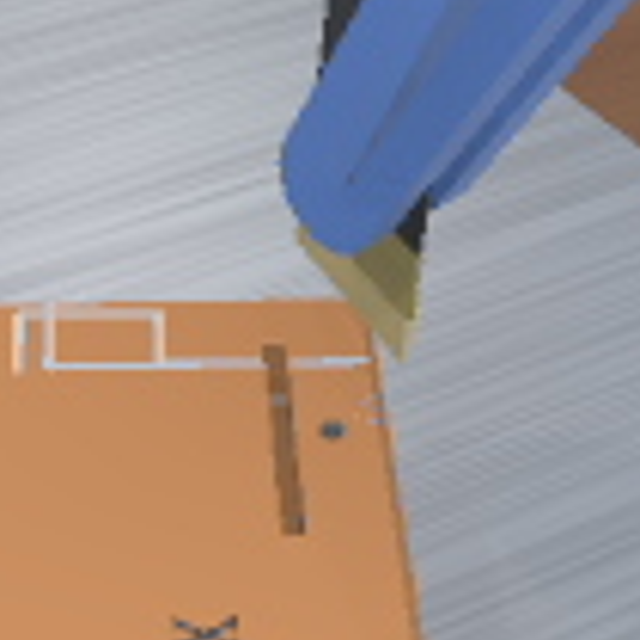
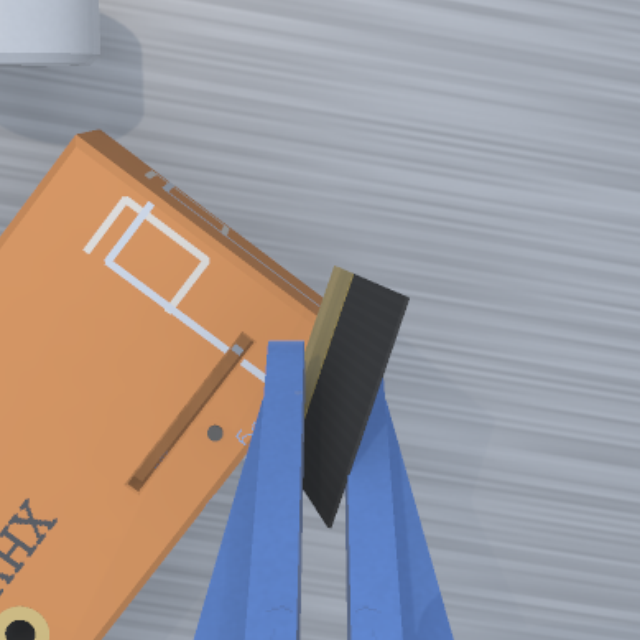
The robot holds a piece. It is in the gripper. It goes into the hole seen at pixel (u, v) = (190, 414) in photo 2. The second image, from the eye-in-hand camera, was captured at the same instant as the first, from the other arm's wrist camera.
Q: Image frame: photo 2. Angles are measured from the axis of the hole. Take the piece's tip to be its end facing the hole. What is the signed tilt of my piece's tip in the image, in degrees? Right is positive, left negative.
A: -9°
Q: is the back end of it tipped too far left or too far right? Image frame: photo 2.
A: right
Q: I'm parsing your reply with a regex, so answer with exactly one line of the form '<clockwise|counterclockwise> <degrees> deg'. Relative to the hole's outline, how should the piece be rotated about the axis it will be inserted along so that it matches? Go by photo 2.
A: clockwise 18 deg
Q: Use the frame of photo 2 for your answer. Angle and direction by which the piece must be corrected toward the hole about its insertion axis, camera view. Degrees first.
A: 18° clockwise
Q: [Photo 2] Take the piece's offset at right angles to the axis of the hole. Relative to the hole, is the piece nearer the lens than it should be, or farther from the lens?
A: Nearer
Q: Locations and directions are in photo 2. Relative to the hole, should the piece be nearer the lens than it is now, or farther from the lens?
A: Farther
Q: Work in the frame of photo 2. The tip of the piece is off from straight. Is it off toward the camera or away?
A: away
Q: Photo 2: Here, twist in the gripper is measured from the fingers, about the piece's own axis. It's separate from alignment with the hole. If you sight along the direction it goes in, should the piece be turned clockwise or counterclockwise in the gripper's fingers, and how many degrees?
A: Counterclockwise, 19 degrees
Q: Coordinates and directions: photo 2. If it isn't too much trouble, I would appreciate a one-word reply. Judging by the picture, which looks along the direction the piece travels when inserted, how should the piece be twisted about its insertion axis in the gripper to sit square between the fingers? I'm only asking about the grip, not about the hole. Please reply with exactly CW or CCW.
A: CCW
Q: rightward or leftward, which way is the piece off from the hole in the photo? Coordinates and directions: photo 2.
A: rightward
